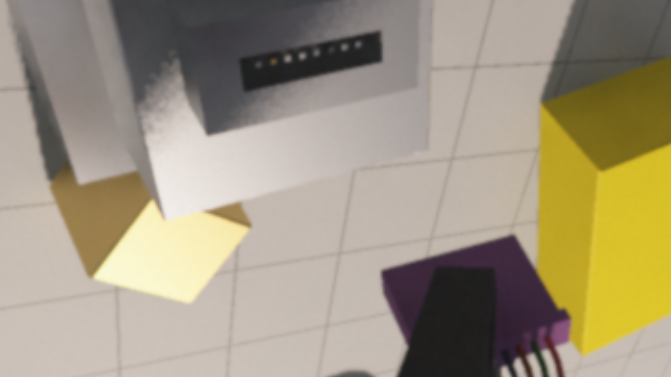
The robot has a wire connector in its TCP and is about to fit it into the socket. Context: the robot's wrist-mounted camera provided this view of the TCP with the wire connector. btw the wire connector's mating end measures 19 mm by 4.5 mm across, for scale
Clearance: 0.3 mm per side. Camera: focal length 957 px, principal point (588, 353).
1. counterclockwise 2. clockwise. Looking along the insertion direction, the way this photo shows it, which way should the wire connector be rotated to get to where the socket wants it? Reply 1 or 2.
2
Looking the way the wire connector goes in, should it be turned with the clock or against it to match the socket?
With it
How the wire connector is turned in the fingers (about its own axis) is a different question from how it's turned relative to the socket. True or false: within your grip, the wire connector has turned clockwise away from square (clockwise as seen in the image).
True
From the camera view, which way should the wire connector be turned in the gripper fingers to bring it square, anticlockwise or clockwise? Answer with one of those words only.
anticlockwise
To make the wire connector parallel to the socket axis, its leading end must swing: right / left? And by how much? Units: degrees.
6° left
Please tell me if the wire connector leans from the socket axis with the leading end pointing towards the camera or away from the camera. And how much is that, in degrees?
3° away
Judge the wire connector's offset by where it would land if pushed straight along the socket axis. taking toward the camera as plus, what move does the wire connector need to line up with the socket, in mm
+16 mm
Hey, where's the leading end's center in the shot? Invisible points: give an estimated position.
(448, 261)
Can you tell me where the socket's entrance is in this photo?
(314, 60)
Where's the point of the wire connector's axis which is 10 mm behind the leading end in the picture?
(476, 314)
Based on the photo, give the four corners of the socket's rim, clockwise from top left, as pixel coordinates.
(238, 58), (381, 29), (382, 62), (243, 92)
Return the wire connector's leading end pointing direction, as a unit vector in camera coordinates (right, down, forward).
[-0.43, -0.74, 0.52]
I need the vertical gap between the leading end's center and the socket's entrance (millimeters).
28
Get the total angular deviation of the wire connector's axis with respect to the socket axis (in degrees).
7
